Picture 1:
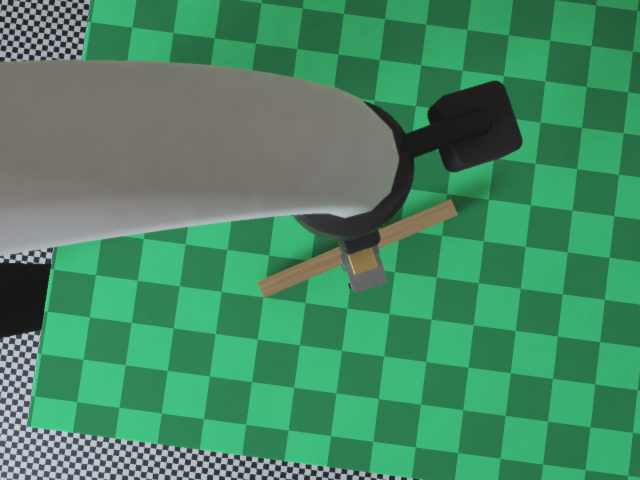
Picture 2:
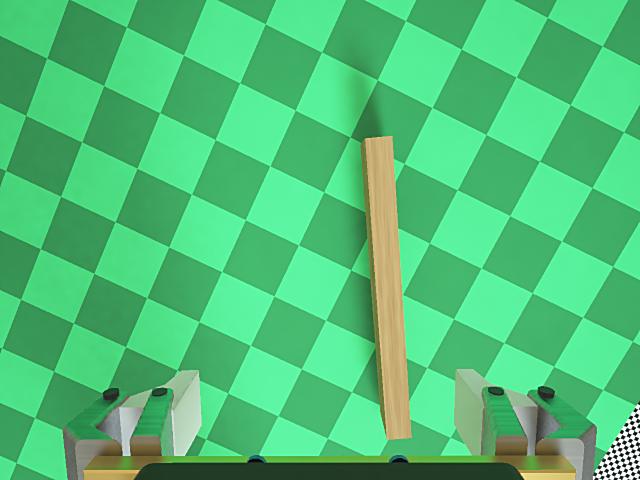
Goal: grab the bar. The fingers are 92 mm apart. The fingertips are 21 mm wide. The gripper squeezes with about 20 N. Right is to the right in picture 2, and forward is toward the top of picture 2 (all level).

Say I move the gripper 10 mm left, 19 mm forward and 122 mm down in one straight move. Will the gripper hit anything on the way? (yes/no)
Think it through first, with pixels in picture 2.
Path of the gripper's tip: [326, 397] to [311, 273]
Height above the table: 135 mm to 13 mm
After 107 mm, a finger hits the bar at [396, 265].
Answer: yes
